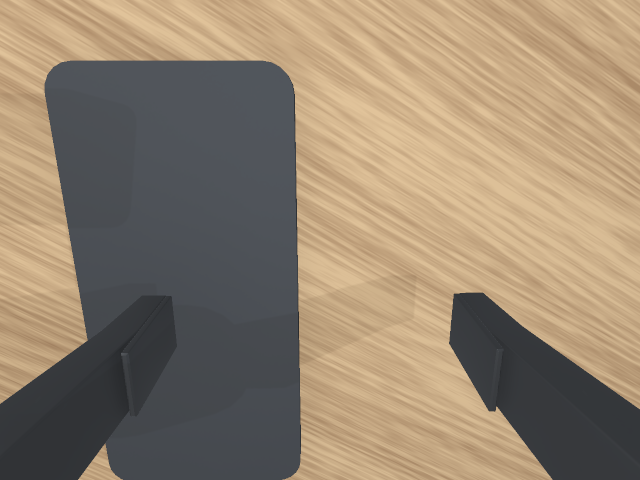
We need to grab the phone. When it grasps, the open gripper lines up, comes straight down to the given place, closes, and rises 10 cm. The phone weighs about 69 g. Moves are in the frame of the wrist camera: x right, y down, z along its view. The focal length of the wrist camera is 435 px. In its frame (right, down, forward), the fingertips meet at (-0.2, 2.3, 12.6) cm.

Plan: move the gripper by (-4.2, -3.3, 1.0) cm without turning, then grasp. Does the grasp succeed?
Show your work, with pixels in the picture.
Open fingertips: (51, 208) and (309, 207)
Their height above the table: 0.4 cm
Way in: clear.
The fingers overlap it by 0.5 cm from their tips.
Width at the pads: 6.8 cm
Once gripped, the pads press on it head-on.
Weight: about 69 g
Center of mass: (193, 296), 3.0 cm horizontally from the middle of where it's gripped
The pads can hold that.
Answer: Yes
